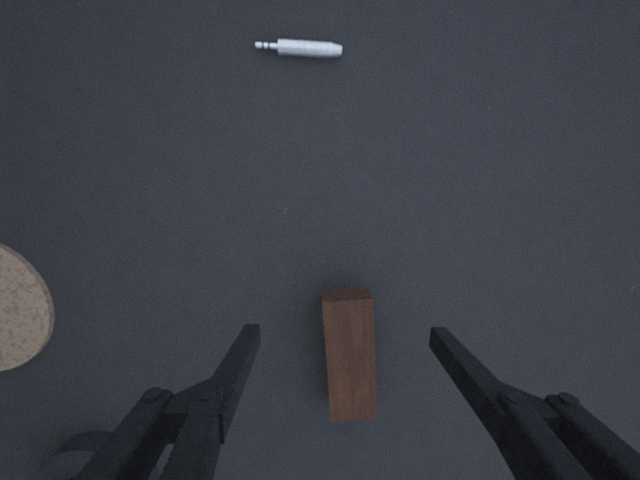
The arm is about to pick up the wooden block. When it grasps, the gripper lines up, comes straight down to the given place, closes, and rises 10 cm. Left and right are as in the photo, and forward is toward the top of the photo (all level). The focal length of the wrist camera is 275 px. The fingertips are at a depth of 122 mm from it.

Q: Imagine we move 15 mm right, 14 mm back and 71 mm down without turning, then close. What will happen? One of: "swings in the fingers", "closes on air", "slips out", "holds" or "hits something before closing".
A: holds

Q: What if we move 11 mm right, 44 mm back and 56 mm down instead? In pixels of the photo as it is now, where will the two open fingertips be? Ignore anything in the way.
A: (296, 350) and (407, 352)

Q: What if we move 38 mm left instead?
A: (174, 334) and (345, 337)
